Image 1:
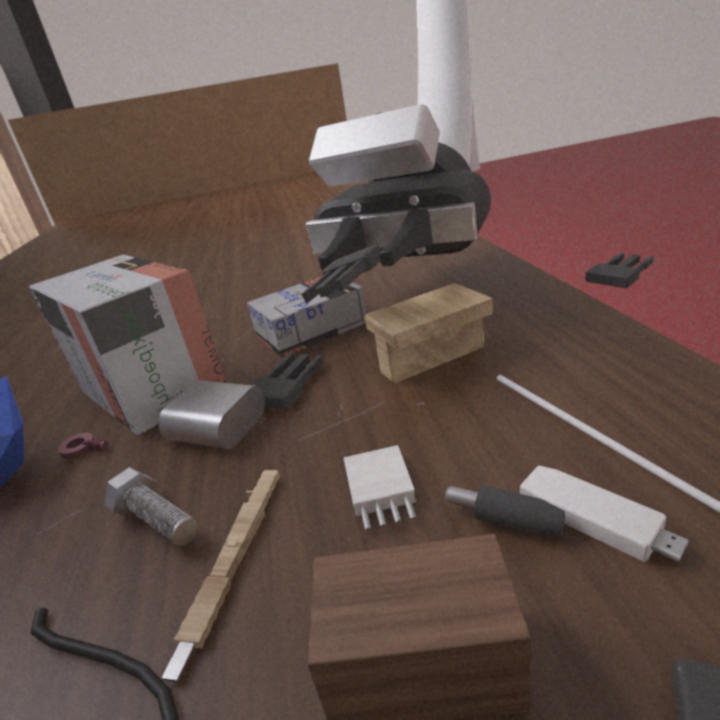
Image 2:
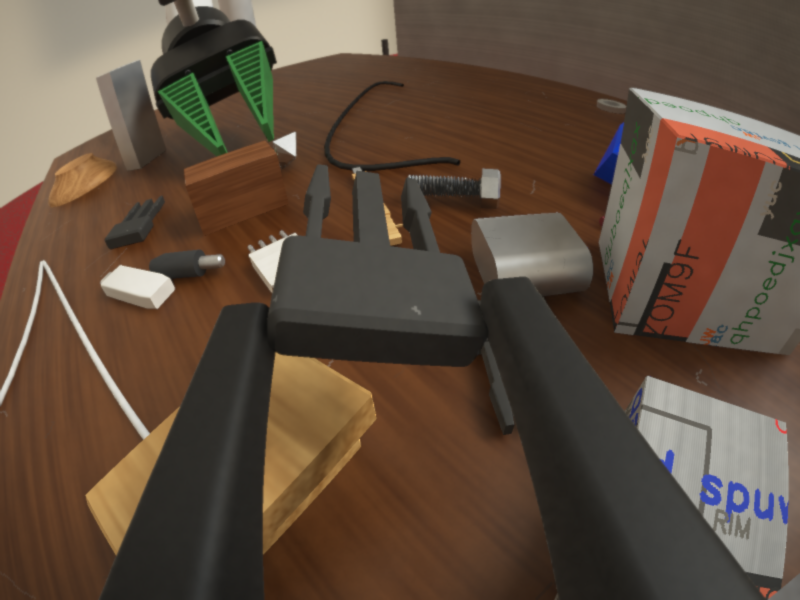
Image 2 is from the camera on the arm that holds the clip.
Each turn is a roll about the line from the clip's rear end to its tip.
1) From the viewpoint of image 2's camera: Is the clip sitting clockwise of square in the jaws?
yes

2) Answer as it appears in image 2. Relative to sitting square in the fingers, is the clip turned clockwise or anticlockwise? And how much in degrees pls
15.1° clockwise

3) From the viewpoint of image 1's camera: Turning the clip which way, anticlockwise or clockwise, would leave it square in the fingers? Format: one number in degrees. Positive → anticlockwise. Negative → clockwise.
-15.1
